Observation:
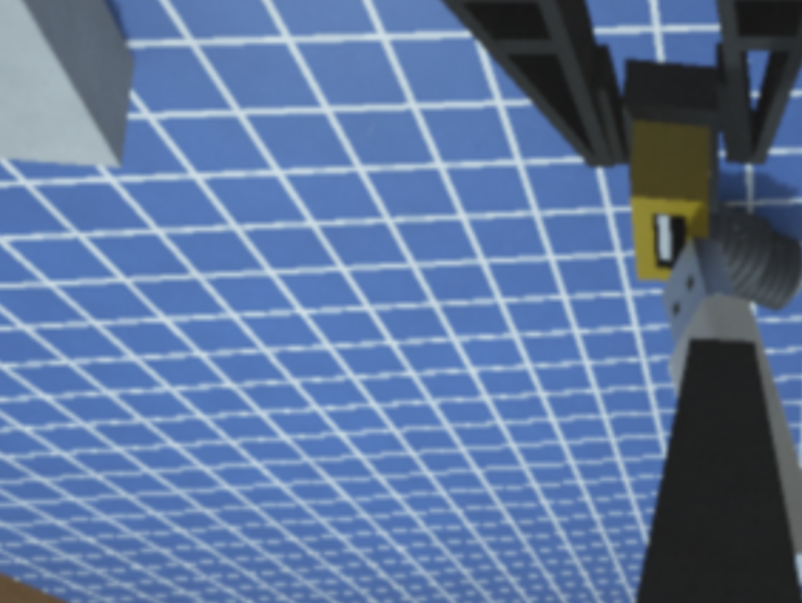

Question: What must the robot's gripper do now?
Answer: Swing the grasped part's back end 13 degrees left and 7 degrees farther from the camera, pivoting on its tip. Twist it 23 degrees counterclockwise, as seen from its back end. Shift the grasped part 2.7 mm left. Then slide it straight in.

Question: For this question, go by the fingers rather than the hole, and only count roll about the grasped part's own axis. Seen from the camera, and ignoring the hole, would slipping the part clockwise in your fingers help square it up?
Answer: No

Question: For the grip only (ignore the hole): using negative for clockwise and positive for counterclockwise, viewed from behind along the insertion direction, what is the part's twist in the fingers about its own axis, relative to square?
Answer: -24°

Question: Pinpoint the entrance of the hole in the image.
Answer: (670, 243)

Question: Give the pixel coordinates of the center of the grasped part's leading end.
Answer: (689, 267)

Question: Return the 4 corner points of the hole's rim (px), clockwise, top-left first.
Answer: (652, 213), (686, 215), (687, 270), (655, 268)

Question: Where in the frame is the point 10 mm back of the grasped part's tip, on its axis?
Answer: (704, 322)

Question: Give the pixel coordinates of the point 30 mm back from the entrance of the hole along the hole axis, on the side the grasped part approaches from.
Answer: (664, 429)

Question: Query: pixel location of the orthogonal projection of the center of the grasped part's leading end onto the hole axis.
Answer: (669, 265)

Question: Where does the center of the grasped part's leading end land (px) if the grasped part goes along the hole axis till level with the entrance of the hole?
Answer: (689, 244)
